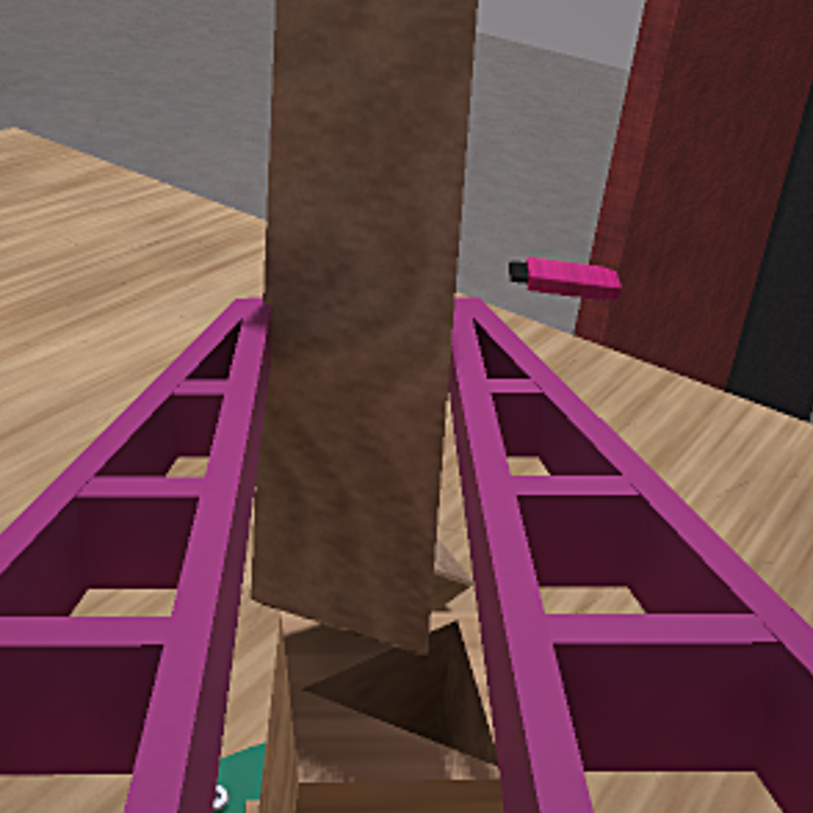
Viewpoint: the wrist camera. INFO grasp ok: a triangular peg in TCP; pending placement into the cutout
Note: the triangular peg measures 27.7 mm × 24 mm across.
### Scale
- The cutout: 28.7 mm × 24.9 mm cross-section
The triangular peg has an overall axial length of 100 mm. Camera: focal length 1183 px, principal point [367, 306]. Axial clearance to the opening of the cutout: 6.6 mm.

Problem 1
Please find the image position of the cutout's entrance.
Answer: [420, 688]
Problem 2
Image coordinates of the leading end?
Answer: [363, 608]
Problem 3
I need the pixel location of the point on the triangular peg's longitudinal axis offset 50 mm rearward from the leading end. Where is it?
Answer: [385, 262]
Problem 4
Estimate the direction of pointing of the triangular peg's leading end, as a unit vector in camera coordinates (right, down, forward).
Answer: [-0.06, 0.98, 0.21]
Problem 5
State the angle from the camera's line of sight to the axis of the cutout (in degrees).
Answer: 48°
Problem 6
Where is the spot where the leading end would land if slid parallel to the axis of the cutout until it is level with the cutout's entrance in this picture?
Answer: [358, 645]
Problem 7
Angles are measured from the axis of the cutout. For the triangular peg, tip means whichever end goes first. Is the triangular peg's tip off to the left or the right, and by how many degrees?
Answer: The right, 5°
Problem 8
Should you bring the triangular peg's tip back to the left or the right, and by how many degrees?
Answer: The left, 5°
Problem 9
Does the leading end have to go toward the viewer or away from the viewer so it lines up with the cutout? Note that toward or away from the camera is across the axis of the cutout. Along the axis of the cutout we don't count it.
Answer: Toward
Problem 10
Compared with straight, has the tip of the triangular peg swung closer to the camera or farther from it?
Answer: closer
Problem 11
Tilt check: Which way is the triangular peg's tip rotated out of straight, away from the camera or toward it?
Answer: The tip is rotated 12° toward the camera.
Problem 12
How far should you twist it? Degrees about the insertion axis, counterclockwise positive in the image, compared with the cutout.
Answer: +7
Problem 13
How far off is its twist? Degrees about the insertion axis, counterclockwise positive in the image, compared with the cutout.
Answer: -7
